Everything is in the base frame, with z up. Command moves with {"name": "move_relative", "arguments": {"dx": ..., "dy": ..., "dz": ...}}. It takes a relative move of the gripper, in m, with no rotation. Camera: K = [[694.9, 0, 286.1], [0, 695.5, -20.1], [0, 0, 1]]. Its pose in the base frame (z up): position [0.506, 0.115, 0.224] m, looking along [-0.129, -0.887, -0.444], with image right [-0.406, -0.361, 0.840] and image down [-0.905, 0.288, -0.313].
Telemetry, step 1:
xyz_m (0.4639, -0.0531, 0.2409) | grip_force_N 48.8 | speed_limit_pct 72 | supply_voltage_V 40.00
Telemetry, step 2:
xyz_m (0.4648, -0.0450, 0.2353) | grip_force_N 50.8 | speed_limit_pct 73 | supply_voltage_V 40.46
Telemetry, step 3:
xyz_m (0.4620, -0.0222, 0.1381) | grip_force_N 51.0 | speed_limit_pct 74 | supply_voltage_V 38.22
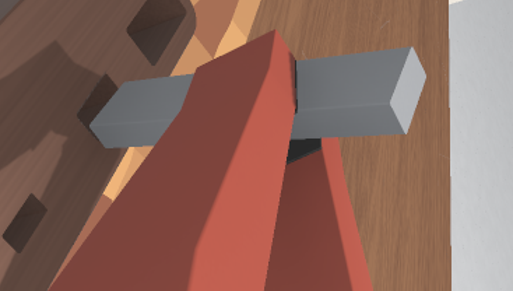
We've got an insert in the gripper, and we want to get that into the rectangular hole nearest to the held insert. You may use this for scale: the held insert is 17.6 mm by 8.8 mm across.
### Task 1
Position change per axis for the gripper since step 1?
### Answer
(-0.0019, 0.0309, -0.1028)

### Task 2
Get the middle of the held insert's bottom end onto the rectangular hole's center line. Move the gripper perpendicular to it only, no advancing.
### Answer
{"name": "move_relative", "arguments": {"dx": 0.0039, "dy": 0.0006, "dz": 0.0000}}

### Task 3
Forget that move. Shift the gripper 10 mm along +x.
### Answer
{"name": "move_relative", "arguments": {"dx": 0.0100, "dy": 0.0000, "dz": 0.0000}}
